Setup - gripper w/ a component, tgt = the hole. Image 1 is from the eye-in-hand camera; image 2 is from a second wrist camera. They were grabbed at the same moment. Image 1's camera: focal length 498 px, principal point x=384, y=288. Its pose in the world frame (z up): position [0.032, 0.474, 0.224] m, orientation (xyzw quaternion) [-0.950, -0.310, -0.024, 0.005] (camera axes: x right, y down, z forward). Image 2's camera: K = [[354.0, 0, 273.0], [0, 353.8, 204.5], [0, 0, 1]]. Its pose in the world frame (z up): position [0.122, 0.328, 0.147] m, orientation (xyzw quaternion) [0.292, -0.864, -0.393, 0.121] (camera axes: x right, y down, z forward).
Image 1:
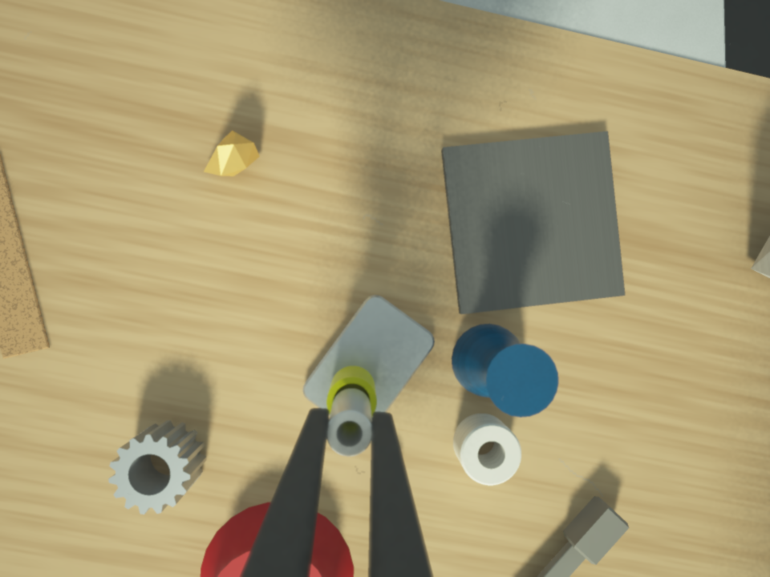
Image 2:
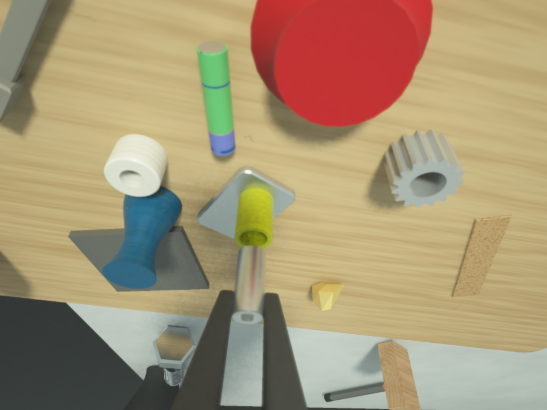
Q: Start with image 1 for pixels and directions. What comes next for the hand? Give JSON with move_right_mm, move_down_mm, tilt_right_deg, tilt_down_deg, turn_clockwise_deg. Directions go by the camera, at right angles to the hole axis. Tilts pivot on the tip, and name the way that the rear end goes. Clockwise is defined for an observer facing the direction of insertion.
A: {"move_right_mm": 0.0, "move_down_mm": 0.0, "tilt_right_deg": 0, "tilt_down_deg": 0, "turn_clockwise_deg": 0}
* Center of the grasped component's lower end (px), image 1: x=351, y=407
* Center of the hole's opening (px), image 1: x=351, y=402
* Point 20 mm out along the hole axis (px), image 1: x=350, y=417
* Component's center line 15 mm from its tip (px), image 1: x=350, y=419
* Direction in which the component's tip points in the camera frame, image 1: [-0.05, 0.00, 1.00]
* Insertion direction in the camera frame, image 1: [-0.05, -0.01, 1.00]
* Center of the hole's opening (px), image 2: x=253, y=239
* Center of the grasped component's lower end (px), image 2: x=252, y=253
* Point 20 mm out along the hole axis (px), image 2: x=250, y=278
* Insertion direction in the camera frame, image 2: [0.02, -0.75, 0.66]
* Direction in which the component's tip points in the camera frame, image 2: [0.02, -0.75, 0.66]
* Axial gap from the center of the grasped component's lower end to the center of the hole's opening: 8 mm
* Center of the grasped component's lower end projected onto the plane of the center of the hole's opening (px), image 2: x=253, y=239
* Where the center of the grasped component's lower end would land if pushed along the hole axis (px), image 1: x=351, y=402
